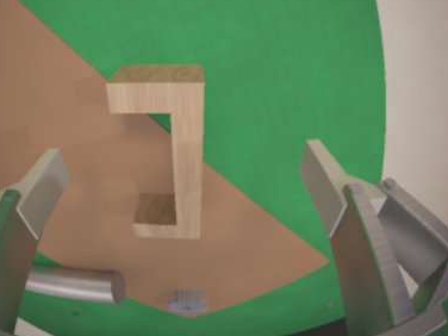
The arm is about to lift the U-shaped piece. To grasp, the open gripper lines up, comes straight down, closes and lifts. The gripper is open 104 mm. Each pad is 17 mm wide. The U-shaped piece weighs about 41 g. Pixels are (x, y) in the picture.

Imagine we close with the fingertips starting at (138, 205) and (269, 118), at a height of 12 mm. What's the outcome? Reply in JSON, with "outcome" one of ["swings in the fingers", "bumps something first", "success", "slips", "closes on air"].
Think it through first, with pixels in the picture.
Way in: a finger hits the U-shaped piece at (143, 229).
Answer: {"outcome": "bumps something first"}
